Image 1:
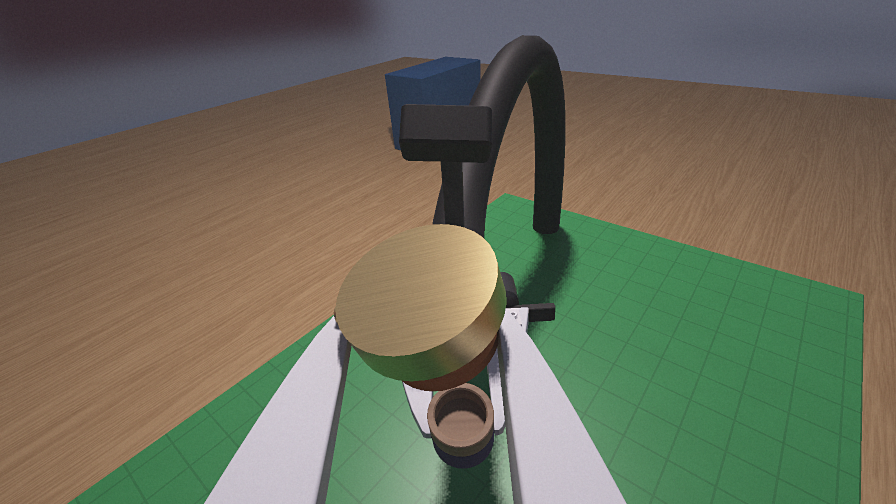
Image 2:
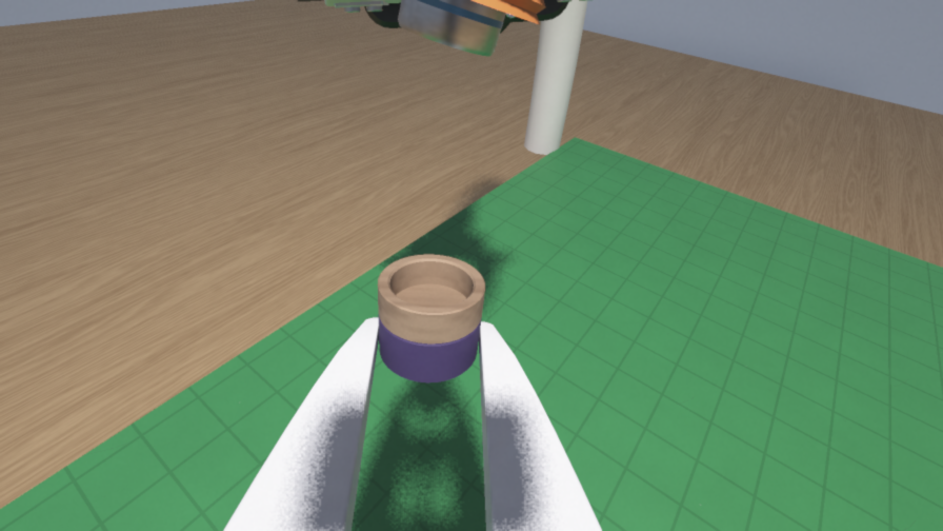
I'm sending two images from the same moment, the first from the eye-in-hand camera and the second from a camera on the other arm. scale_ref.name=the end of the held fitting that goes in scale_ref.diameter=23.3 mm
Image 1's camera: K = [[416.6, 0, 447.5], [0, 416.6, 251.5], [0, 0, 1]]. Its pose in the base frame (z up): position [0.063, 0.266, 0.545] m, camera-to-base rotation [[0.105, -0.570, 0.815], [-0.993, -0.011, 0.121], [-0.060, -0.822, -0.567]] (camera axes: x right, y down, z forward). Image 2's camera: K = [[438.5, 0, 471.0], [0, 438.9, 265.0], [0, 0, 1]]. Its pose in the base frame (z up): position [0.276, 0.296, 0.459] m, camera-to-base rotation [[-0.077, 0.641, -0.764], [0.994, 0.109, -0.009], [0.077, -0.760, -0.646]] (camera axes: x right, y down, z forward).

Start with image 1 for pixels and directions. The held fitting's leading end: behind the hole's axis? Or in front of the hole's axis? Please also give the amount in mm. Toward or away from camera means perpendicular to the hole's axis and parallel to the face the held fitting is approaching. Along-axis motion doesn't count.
In front, 7.1 mm

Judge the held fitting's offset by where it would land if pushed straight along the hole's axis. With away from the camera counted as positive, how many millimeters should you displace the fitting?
7.1 mm

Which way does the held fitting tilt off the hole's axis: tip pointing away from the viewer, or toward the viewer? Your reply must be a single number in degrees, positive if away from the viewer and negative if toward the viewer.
-1

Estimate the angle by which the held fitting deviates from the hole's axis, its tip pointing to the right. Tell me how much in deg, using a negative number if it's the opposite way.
12

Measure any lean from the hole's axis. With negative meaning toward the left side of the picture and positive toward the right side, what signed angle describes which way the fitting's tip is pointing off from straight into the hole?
+12°

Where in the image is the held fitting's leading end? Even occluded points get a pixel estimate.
[450, 351]

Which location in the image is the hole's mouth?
[460, 413]

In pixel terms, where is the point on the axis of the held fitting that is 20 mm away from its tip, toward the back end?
[433, 318]

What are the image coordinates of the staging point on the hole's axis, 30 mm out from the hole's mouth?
[456, 380]

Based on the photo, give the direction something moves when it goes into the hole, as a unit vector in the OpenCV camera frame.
[0.08, 0.72, 0.69]

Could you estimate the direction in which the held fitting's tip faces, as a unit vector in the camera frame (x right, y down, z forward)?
[0.28, 0.70, 0.66]

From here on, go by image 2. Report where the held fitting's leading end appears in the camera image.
[445, 40]

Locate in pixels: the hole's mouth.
[432, 280]

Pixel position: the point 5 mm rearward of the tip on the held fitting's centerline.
[451, 17]

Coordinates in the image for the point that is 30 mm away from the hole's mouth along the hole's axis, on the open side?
[437, 184]

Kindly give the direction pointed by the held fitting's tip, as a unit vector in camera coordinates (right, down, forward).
[-0.29, 0.82, 0.49]

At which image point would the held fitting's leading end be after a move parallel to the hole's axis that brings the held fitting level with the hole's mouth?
[434, 268]

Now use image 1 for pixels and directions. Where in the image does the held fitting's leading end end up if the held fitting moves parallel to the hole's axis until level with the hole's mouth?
[460, 428]

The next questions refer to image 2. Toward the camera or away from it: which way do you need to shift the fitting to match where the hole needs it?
Toward

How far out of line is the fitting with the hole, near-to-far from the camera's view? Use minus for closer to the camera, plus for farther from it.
+7.2 mm
